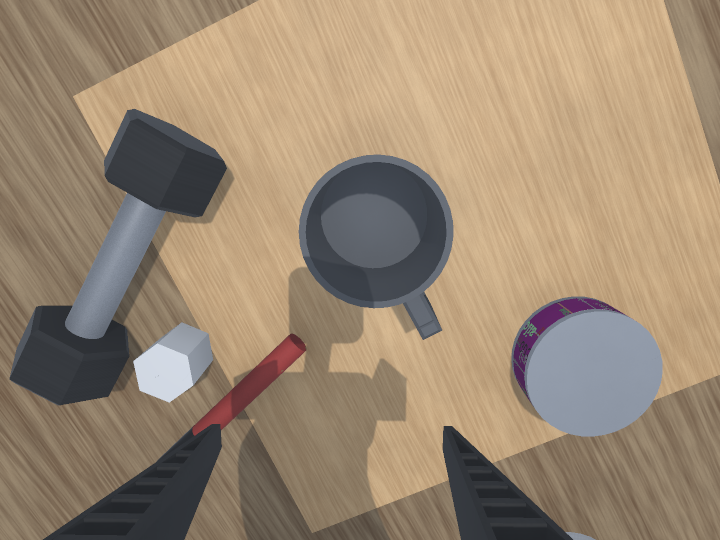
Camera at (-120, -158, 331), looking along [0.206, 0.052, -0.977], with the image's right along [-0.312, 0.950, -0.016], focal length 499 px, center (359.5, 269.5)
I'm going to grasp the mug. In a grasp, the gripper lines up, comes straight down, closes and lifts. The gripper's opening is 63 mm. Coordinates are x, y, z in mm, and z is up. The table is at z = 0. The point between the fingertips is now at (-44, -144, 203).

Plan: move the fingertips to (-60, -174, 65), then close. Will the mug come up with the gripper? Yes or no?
Yes

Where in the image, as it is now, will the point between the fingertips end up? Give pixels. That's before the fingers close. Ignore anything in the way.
(305, 259)

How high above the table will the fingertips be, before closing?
65 mm
